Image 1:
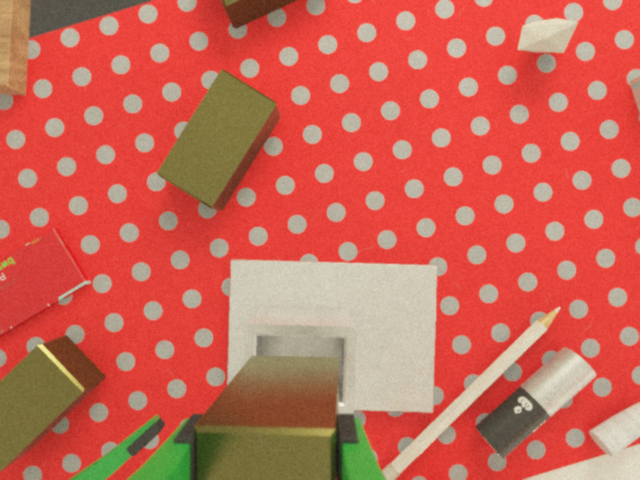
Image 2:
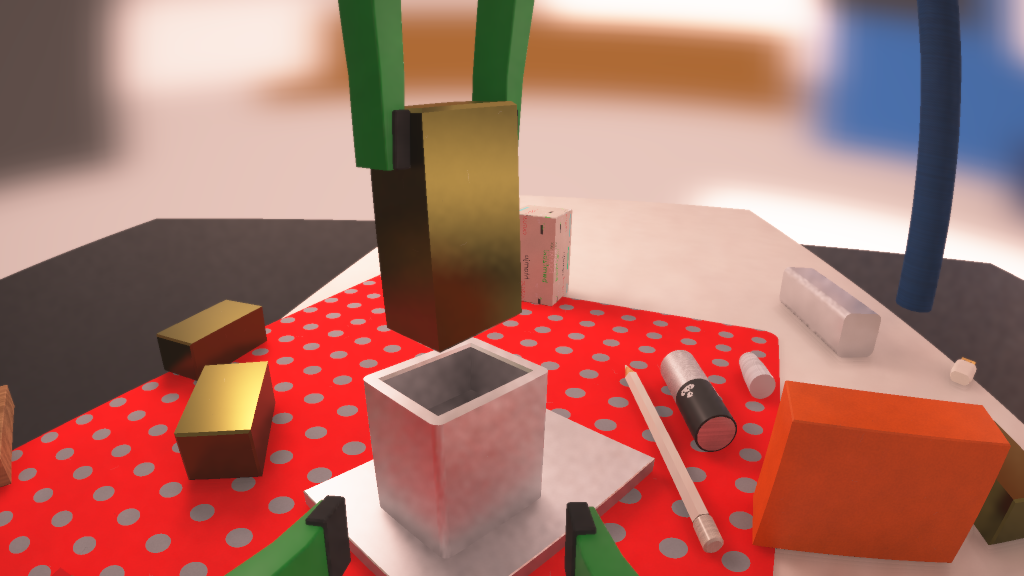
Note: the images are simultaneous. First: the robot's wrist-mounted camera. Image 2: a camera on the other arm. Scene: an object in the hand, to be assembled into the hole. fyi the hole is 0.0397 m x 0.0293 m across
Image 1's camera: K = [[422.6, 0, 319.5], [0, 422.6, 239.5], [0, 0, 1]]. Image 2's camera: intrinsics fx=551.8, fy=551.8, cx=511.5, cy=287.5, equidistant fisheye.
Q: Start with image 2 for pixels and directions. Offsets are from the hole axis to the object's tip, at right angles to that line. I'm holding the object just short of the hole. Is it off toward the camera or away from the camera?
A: It's off toward the camera.
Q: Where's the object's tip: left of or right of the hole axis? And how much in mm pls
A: 0.1 mm right
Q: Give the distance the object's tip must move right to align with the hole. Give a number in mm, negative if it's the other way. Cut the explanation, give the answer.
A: -0.1
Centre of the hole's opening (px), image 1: [299, 369]
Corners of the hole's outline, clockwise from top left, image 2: [382, 378], [470, 344], [529, 370], [438, 413]
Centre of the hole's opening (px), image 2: [456, 375]
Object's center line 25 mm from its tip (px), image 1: [287, 411]
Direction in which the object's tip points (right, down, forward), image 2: [0.03, 0.93, 0.36]
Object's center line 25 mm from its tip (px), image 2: [450, 247]
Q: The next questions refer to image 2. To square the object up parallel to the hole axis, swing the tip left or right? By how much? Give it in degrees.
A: 2.8° left
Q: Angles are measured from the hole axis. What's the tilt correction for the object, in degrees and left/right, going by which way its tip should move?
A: 2.8° left
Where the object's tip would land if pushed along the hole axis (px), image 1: [297, 371]
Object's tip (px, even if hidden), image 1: [295, 386]
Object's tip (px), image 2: [455, 323]
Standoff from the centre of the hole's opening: 19.0 mm
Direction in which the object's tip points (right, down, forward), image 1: [0.06, 0.01, 1.00]
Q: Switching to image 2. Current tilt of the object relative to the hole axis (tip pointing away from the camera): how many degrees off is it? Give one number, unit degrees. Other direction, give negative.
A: +2.0
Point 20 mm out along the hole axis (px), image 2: [455, 319]
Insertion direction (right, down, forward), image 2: [-0.02, 0.95, 0.32]
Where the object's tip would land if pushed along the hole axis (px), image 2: [456, 376]
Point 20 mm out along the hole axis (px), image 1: [297, 385]
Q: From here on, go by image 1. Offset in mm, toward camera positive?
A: -1.0 mm
